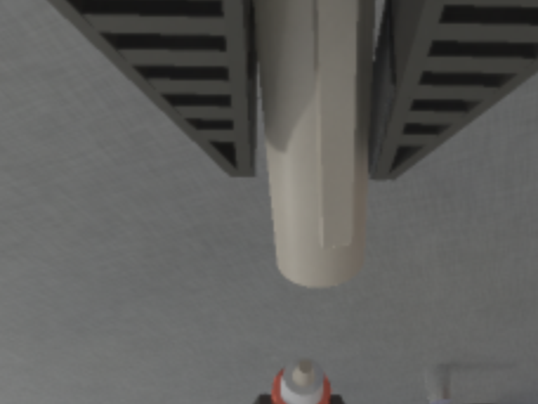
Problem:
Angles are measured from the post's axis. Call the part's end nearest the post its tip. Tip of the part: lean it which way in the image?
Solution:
Left

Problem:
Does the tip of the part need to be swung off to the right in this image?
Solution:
No.

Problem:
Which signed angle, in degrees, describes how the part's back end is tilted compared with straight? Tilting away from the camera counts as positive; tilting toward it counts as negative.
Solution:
+19°

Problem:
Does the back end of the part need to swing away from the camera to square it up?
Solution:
No
